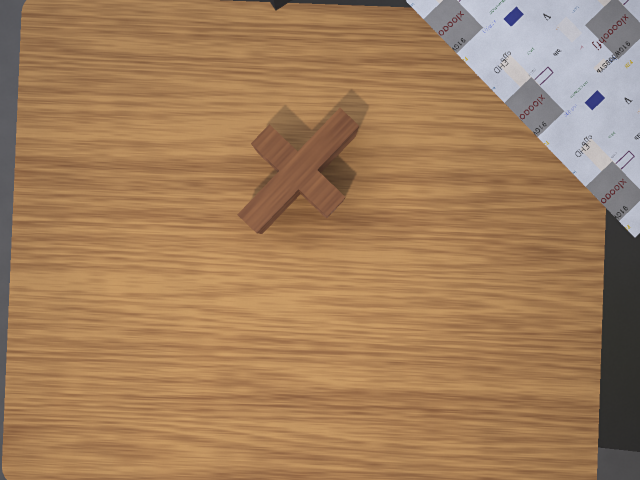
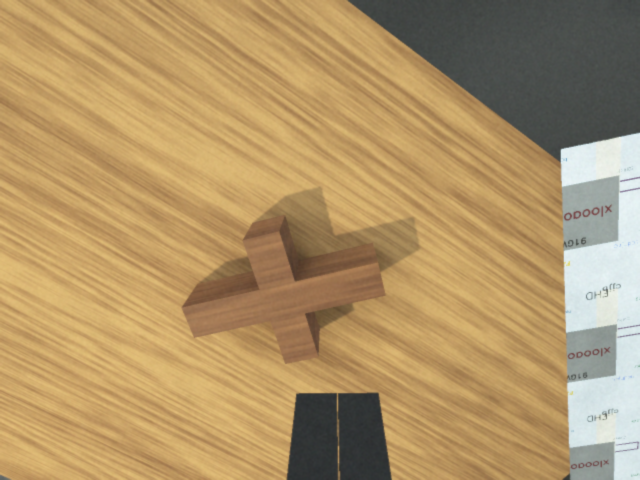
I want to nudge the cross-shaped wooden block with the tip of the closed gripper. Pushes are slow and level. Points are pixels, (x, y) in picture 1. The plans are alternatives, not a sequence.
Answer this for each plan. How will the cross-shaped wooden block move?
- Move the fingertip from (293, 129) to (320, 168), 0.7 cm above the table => It slides, and turns clockwise by about 20° (seen from above).
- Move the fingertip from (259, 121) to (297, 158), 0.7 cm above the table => It slides, and turns clockwise by about 15° (seen from above).
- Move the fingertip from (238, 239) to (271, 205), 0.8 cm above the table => It slides along with almost no turn.
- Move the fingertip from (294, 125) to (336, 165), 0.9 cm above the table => It slides, and turns clockwise by about 35° (seen from above).
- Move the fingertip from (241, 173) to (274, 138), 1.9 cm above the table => It slides, and turns clockwise by about 25° (seen from above).
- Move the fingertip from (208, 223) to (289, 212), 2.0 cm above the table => It slides, and turns counterclockwise by about 25° (seen from above).
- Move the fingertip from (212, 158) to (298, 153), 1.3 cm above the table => It slides, and turns clockwise by about 35° (seen from above).
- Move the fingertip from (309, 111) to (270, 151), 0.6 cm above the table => It slides, and turns counterclockwise by about 25° (seen from above).
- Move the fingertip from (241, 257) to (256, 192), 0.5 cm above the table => It slides, and turns clockwise by about 20° (seen from above).
